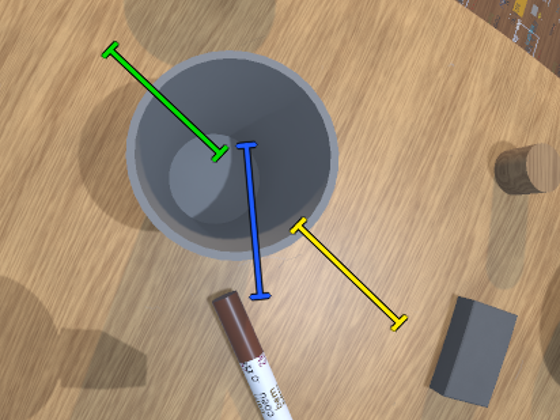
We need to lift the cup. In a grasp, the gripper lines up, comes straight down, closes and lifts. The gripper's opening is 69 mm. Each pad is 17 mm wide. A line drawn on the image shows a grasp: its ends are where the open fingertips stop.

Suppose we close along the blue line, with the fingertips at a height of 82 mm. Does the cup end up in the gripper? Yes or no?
Yes
